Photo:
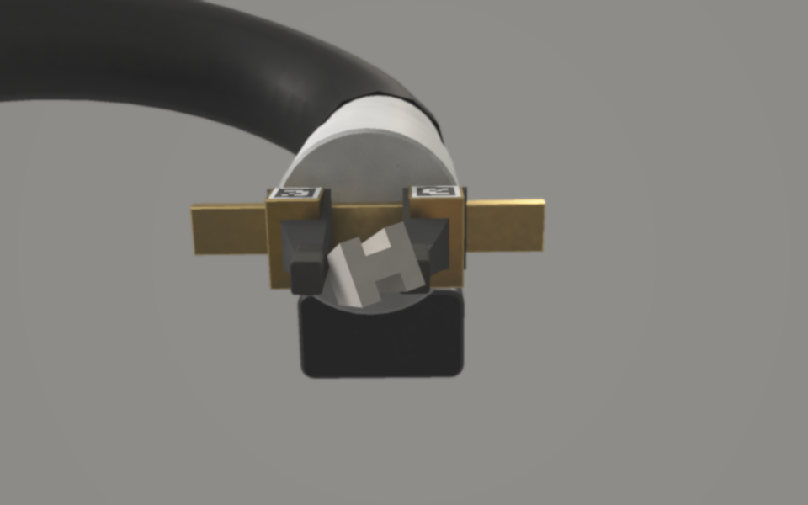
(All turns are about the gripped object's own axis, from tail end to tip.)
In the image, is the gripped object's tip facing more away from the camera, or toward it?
Toward
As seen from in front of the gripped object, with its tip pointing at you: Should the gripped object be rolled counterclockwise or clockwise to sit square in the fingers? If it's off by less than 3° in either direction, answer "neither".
Clockwise
